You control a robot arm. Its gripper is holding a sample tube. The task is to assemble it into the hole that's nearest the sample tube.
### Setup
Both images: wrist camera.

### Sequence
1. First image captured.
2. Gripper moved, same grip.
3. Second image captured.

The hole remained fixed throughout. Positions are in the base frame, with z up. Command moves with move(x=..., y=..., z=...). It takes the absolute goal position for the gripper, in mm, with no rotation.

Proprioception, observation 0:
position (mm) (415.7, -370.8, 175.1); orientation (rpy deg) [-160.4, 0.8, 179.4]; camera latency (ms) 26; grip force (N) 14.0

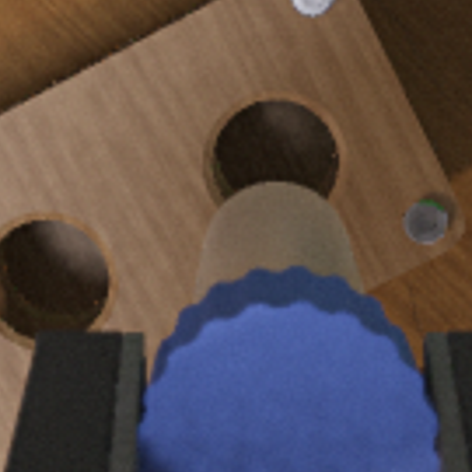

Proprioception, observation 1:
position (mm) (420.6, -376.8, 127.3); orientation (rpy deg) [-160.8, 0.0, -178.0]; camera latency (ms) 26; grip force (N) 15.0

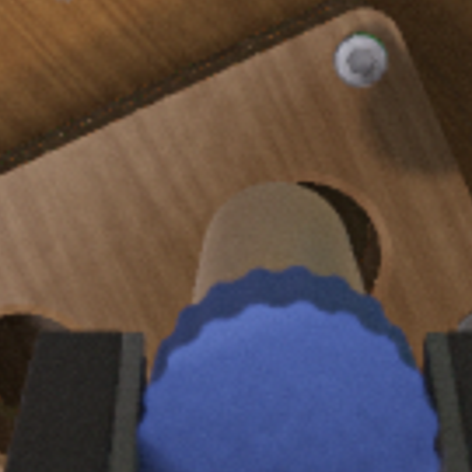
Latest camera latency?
26 ms
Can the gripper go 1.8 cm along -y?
move(x=420.6, y=-394.8, z=127.3)
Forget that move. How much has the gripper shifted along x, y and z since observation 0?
(4.9, -6.0, -47.8)
